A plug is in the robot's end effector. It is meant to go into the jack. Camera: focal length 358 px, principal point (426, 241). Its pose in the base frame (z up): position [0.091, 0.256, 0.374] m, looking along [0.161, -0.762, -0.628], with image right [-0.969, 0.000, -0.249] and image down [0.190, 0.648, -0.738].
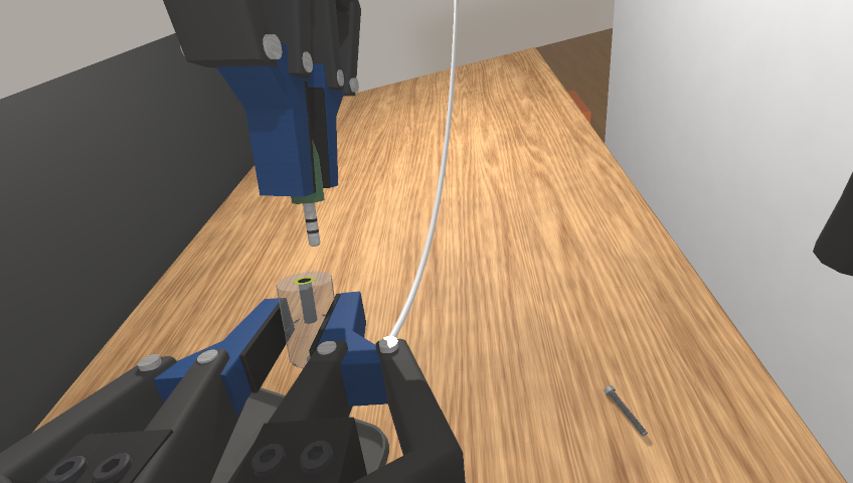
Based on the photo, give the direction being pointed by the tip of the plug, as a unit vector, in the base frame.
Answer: [0.16, 0.42, -0.89]
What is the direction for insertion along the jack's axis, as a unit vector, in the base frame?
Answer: [0.17, 0.42, -0.89]
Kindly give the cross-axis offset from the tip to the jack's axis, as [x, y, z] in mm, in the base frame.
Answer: [3.6, 2.7, 1.9]
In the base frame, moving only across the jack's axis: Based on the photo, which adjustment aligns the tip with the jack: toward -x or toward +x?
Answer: +x
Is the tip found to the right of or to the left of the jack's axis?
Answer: right
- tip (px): (315, 245)
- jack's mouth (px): (304, 280)
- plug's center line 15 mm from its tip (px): (307, 198)
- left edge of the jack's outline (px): (297, 281)
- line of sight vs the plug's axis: 76°
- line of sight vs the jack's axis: 71°
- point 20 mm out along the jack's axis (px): (294, 218)
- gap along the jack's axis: 10 mm
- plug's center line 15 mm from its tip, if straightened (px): (308, 198)
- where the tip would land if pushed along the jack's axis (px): (319, 276)
